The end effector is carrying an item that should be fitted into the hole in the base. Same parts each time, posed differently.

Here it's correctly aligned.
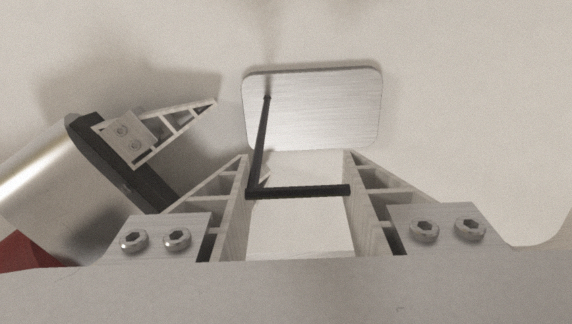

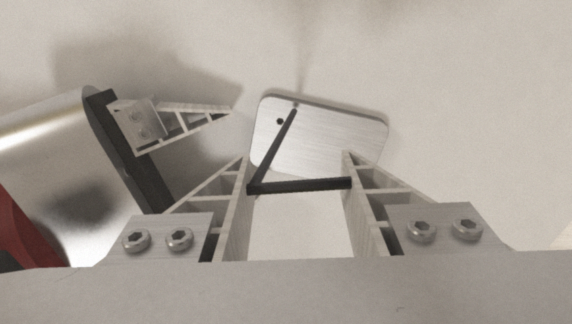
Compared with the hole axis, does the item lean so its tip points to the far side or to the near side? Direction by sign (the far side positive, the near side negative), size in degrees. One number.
+3
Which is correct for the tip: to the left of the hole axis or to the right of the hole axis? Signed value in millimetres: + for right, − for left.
+6.2
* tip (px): [294, 111]
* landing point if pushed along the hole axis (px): [294, 108]
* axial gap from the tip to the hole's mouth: 3.3 mm

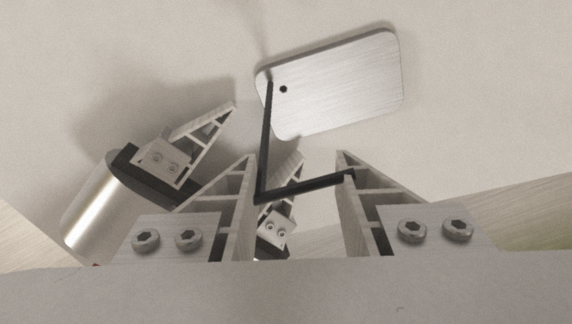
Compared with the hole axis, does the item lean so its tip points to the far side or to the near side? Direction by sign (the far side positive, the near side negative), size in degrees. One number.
0
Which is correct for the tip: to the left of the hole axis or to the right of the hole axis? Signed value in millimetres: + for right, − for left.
-5.9
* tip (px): [270, 83]
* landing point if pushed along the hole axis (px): [270, 81]
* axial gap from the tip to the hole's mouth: 2.1 mm

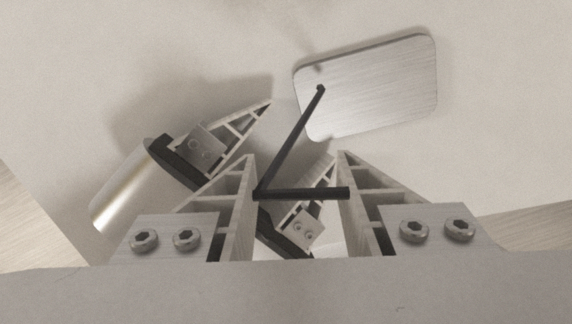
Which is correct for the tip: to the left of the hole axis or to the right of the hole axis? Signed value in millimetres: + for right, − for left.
+0.8
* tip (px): [322, 89]
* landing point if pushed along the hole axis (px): [320, 82]
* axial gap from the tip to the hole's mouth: 10.4 mm

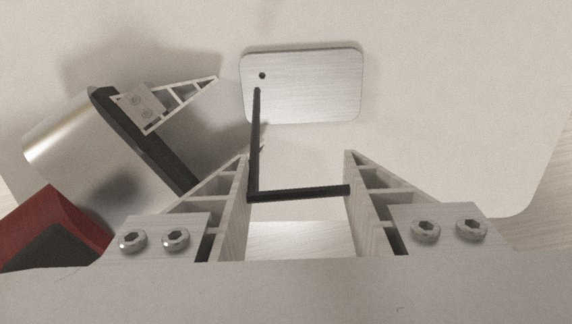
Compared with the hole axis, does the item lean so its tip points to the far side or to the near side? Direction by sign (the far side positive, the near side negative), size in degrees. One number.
-3
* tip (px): [257, 89]
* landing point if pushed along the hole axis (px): [262, 73]
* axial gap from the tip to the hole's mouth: 28.7 mm

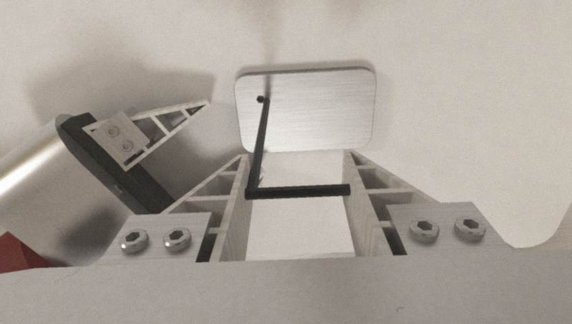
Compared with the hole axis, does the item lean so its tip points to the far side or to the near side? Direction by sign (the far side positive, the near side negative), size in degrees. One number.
0
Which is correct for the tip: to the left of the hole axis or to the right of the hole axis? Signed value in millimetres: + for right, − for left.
+3.1
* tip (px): [267, 100]
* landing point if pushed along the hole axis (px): [267, 99]
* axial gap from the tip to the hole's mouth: 1.1 mm
